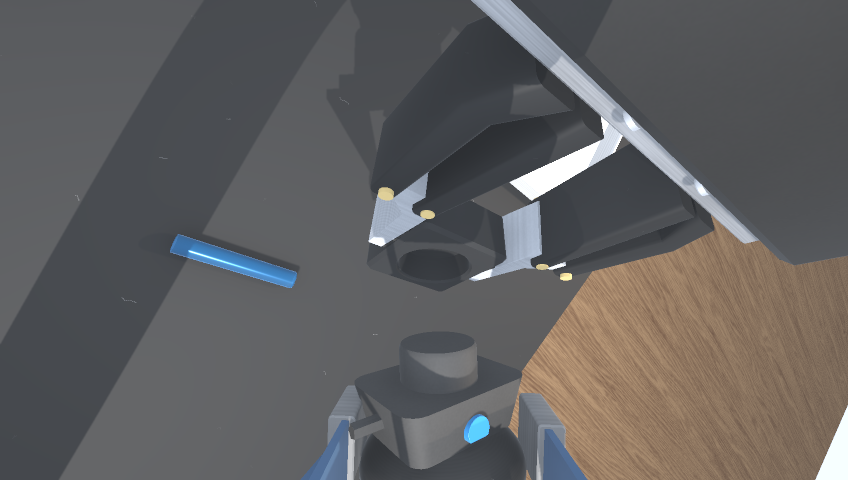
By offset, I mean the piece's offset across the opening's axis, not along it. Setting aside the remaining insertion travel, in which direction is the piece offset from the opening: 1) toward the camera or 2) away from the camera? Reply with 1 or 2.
1
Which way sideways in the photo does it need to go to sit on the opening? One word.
left
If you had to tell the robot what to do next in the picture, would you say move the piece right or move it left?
I'd say move it left.
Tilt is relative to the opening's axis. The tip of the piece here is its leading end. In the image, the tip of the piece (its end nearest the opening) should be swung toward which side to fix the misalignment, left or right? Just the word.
right
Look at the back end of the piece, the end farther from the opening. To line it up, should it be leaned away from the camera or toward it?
Toward it
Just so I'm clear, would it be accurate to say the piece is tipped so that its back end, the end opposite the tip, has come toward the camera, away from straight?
No
